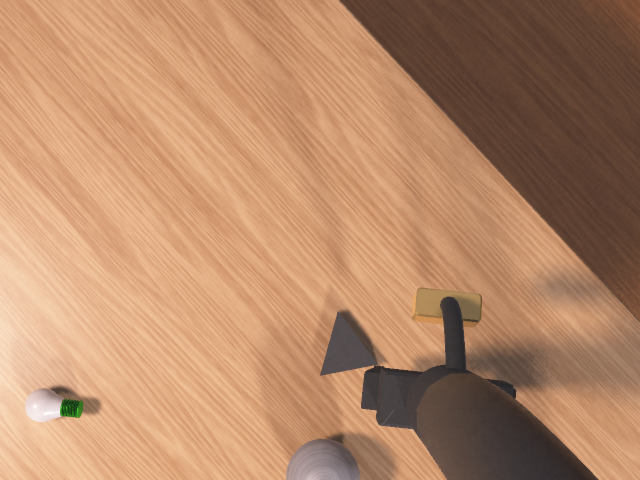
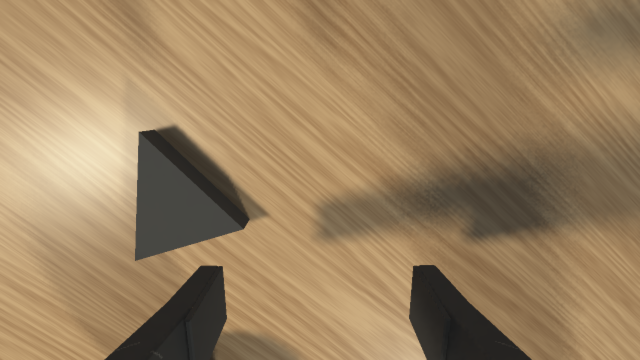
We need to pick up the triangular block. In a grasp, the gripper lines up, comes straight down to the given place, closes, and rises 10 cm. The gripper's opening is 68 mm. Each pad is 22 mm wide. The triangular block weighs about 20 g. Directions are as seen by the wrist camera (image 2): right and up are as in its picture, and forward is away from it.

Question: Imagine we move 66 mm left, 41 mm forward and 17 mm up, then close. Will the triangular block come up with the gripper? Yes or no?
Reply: Yes

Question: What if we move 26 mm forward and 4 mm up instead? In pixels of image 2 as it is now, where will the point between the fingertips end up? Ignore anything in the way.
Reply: (318, 262)

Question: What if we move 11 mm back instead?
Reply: (317, 304)
